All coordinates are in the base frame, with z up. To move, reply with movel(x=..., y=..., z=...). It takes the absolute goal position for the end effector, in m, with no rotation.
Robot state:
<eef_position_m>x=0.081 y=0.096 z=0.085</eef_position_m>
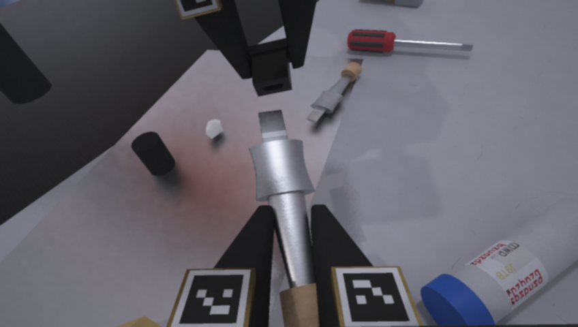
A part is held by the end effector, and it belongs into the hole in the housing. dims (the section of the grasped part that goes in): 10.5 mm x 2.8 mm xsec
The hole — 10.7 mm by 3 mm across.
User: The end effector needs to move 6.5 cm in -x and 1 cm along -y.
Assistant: movel(x=0.016, y=0.086, z=0.085)
